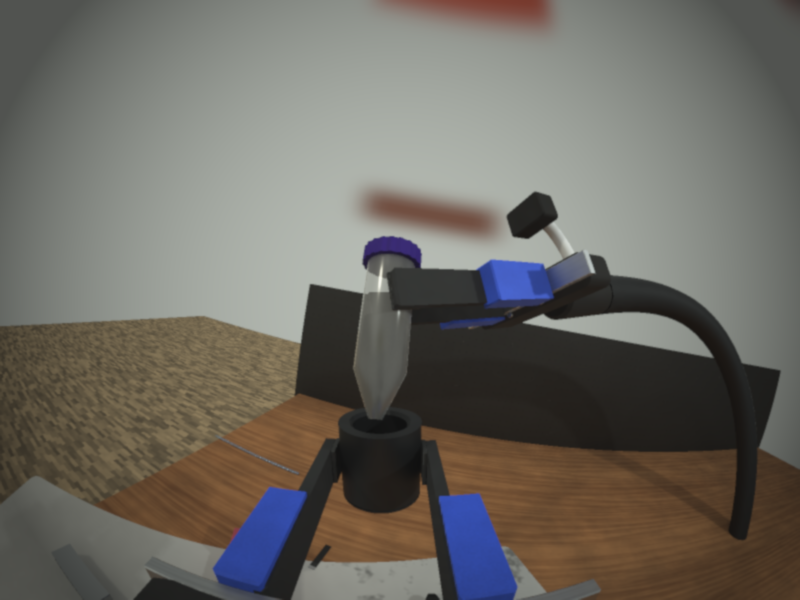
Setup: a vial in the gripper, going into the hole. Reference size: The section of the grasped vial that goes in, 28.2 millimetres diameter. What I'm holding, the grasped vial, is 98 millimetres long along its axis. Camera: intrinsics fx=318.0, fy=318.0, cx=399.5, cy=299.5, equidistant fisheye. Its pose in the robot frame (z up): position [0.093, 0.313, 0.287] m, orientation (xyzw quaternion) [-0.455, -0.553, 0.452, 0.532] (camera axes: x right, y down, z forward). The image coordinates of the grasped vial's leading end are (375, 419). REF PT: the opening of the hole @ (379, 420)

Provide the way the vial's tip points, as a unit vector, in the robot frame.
[0.41, 0.08, -0.91]
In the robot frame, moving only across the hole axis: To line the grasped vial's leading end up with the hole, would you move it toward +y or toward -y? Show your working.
Move to the right ≈ 2.5 mm, along [-0.09, 0.98, 0.18]
Move further from the camera ≈ 7.6 mm, along [-1.00, -0.09, -0.02]
y: 2.5 × 0.98 + 7.6 × -0.09 = 1.8 mm
Answer: +y
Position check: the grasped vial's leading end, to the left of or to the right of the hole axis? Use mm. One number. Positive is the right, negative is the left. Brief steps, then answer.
Tip at (375, 419), hole at (379, 420)
Gap along the axis ≈ 4.2 mm
Pushed straight in, it lands at (375, 426)
Its miss has a component of 4.8 px to the left
Scale that way ≈ 1.9 px/mm
Offset = 4.8 / 1.9 = 2.5 mm
Answer: -2.5
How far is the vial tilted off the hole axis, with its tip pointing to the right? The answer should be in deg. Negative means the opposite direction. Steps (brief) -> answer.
Tip at (375, 419)
50 mm back along its center line: (384, 327)
If it were straight, that would be at (373, 322)
The difference has a component of 11.3 px to the right
At about 1.94 px/mm, that's 11.3 / 1.94 = 5.8 mm
Its back end leans asin(5.8 / 50) = 7° that way, so its tip points to the left
Answer: -7
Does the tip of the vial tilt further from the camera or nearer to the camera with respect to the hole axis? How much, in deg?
nearer, 24°
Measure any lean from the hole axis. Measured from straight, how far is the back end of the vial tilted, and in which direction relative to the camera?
24°, away from the camera
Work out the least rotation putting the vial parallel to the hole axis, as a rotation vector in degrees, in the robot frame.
[5, 24, 4]
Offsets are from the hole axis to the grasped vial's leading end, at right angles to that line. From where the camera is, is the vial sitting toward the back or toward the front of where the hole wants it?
front
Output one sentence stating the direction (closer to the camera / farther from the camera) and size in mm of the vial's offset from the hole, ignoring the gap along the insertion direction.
The vial is 7.6 mm closer to the camera.
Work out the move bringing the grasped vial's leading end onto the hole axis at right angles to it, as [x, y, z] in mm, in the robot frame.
[-7.8, 1.8, 0.3]
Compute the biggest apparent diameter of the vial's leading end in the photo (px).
14 px
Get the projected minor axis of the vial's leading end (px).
0 px
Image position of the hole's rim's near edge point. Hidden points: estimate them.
(380, 432)
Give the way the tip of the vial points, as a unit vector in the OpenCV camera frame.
[-0.09, 0.92, -0.39]
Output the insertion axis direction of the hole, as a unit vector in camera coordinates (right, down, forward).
[0.00, 1.00, 0.02]
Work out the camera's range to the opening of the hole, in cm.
17.5 cm
